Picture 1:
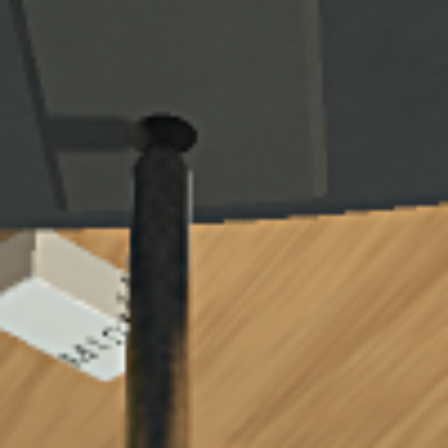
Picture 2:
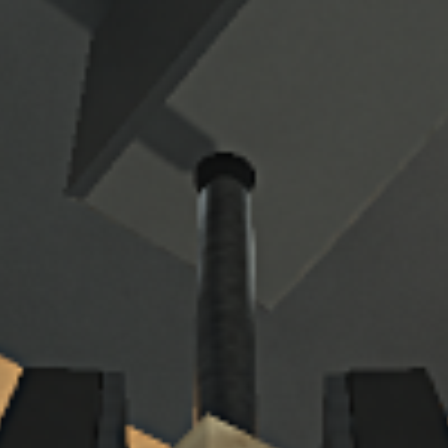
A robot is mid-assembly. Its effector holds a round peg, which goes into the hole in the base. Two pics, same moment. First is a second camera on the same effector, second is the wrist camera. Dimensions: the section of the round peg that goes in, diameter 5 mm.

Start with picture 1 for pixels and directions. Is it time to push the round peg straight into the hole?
Yes. It's lined up and straight, so guide it straight in.
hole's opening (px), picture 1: (162, 136)
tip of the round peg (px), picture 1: (160, 147)
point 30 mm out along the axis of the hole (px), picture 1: (159, 426)
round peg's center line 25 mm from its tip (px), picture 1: (157, 387)
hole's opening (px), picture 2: (224, 178)
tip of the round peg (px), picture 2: (225, 184)
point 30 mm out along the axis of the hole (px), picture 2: (224, 374)
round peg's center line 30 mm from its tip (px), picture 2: (225, 383)
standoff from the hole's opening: 1.6 mm
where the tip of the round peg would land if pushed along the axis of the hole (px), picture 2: (225, 175)
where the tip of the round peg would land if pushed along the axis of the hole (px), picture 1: (160, 134)
